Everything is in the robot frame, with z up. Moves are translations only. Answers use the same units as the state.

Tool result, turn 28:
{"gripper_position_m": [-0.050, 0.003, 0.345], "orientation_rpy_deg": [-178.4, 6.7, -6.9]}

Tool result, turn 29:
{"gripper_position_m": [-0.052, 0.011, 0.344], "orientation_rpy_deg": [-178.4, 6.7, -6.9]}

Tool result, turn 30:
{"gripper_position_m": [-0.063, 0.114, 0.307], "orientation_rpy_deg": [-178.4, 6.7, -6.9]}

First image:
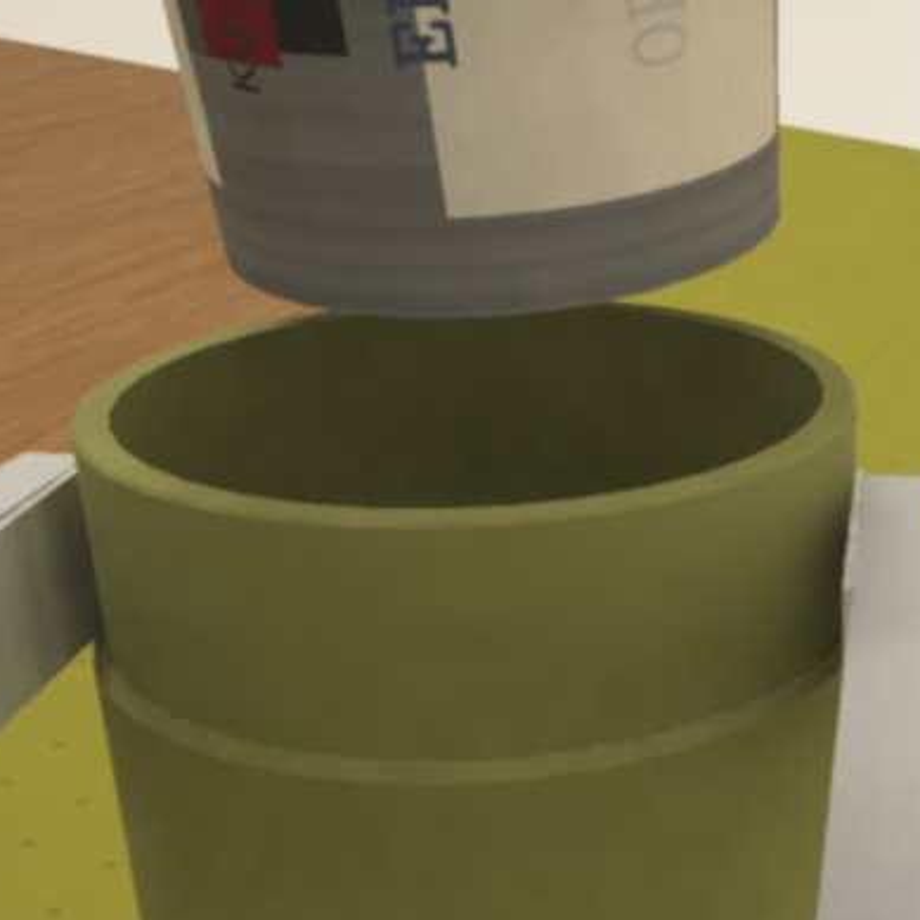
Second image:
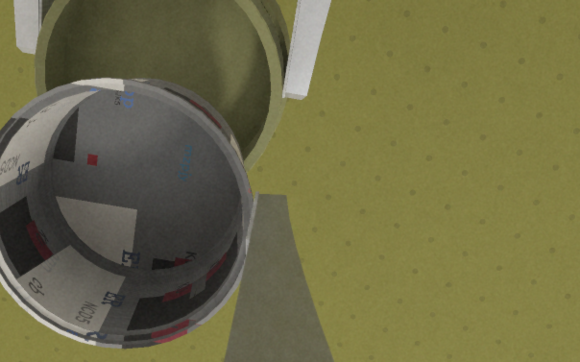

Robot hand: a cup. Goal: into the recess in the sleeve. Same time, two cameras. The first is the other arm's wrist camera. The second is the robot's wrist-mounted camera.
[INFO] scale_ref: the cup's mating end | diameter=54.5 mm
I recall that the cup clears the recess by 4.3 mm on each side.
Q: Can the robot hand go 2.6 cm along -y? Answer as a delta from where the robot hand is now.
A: [0.000, -0.026, 0.000]
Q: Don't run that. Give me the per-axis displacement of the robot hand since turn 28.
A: [-0.013, 0.111, -0.038]
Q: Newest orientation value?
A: [-178.4, 6.7, -6.9]
